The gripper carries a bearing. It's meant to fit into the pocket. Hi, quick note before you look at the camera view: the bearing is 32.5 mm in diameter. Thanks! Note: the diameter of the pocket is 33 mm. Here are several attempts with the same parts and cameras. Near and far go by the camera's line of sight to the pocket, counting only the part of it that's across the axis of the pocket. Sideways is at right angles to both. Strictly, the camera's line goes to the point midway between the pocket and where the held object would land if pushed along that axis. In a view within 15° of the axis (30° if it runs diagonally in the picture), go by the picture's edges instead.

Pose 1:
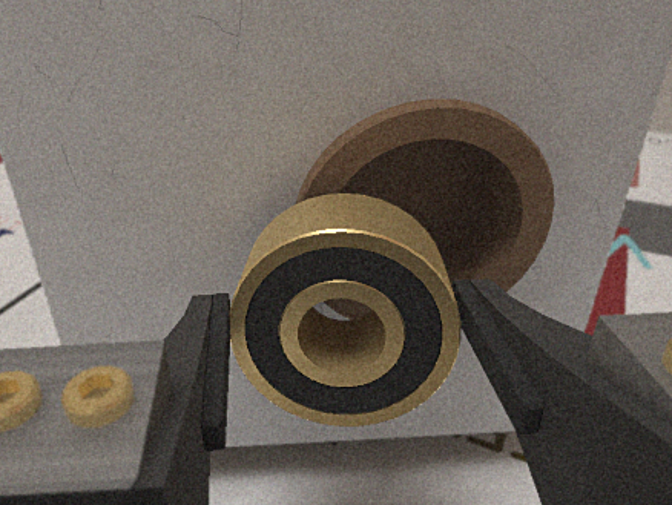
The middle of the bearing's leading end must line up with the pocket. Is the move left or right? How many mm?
right, 15.4 mm
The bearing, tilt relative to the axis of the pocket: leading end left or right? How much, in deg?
right, 5.8°
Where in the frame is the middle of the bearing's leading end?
(342, 287)
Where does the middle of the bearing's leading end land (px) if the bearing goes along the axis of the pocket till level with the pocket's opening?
(337, 266)
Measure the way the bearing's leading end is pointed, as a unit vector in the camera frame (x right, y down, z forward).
[0.15, -0.40, 0.90]

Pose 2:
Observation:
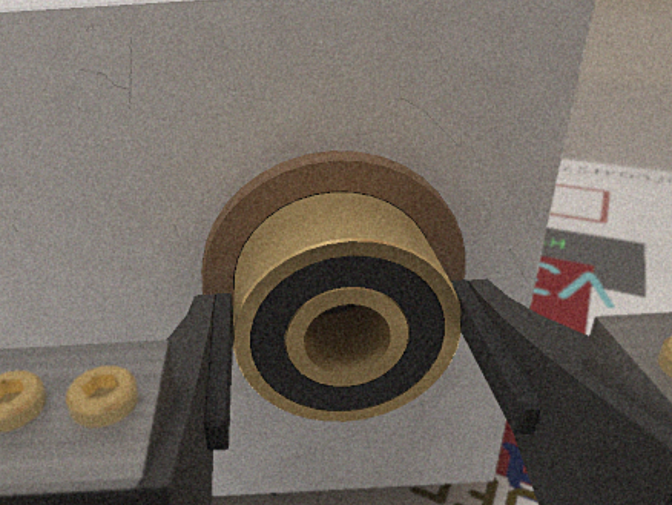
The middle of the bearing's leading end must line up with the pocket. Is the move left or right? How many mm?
0.0 mm
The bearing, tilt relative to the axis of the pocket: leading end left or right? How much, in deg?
0.0°
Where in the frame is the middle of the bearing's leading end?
(333, 283)
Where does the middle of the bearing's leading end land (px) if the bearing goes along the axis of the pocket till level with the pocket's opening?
(333, 283)
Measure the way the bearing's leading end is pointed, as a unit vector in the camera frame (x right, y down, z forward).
[-0.02, -0.49, 0.87]

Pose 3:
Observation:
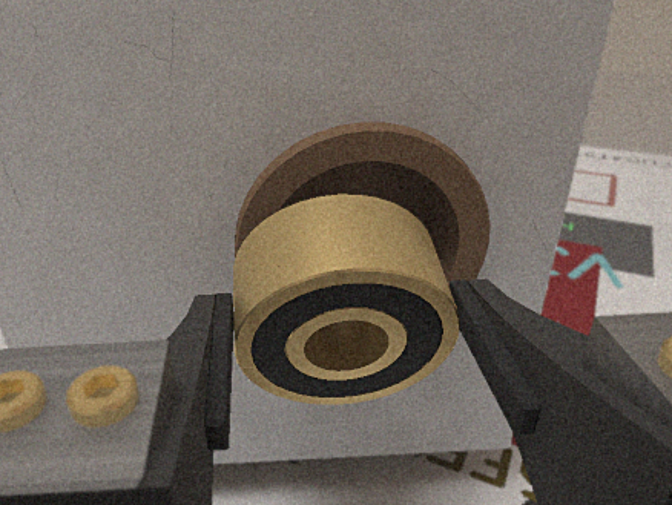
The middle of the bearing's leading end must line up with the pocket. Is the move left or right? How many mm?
right, 5.6 mm
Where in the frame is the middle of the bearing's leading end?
(332, 272)
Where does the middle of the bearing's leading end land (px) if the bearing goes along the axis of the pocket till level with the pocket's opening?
(328, 255)
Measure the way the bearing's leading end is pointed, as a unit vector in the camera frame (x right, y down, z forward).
[-0.04, -0.70, 0.71]
